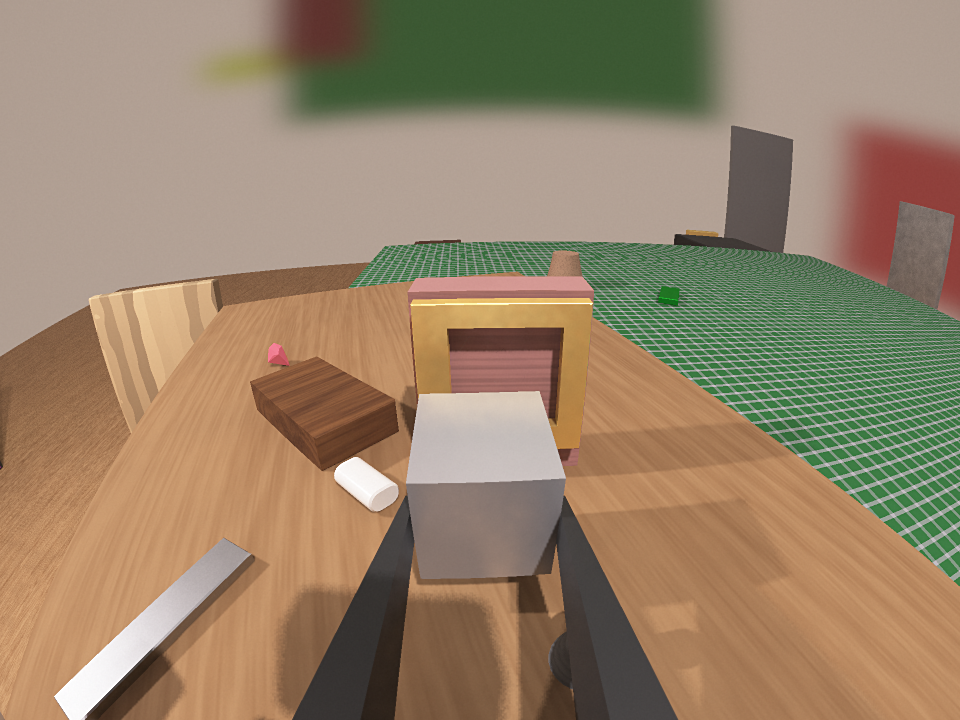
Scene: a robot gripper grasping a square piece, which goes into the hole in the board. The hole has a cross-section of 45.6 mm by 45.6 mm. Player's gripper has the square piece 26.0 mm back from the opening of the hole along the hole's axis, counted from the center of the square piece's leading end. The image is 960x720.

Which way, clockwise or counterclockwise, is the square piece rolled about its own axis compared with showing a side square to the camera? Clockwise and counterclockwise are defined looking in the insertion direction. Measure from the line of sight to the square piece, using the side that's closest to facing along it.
clockwise
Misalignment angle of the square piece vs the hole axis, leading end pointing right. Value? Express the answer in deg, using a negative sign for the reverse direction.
-3
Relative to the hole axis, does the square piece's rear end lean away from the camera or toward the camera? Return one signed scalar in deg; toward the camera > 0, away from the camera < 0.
-1
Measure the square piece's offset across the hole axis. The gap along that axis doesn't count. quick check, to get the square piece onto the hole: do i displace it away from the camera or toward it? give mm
toward the camera, 12 mm
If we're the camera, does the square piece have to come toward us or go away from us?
toward us
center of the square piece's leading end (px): (479, 441)
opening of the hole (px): (505, 380)
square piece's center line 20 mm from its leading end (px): (482, 476)
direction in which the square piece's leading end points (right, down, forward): [-0.05, -0.43, 0.90]
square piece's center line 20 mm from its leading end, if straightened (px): (479, 475)
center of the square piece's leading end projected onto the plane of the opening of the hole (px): (480, 406)
